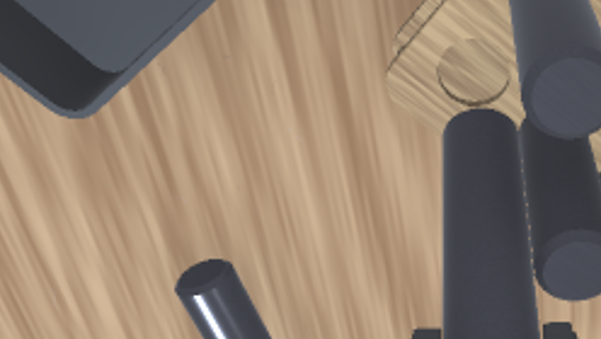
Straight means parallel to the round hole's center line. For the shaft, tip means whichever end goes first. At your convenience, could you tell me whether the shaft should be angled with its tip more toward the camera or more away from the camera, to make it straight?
Away

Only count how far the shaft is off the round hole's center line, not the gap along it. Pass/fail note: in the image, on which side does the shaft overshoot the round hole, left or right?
Right

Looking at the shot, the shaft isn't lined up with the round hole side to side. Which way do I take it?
Left

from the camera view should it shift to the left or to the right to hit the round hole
to the left

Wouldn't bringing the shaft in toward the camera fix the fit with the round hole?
Yes

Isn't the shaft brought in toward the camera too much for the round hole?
No

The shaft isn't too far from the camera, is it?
Yes, it is.
